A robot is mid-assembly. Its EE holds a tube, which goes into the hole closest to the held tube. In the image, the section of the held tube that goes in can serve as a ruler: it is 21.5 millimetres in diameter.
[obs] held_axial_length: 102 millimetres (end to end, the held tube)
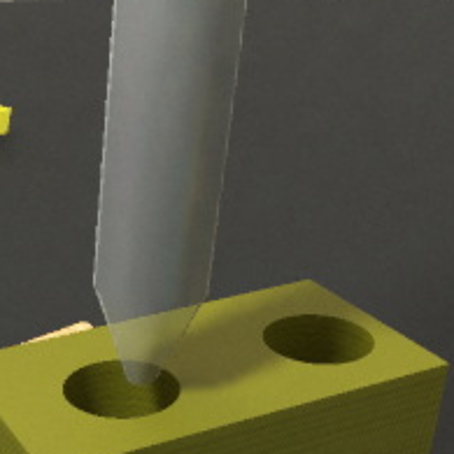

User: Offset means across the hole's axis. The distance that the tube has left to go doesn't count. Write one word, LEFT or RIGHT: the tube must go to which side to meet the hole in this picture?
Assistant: LEFT
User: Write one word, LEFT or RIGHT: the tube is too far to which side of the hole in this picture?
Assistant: RIGHT
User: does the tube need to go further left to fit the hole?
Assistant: yes
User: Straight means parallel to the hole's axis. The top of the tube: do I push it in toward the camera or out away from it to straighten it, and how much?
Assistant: In toward the camera, 4 degrees
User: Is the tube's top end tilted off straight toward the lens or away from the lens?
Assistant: Away from the lens, 4 degrees.
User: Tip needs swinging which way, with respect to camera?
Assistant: Away from the camera.
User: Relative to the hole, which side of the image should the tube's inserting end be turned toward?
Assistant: Right
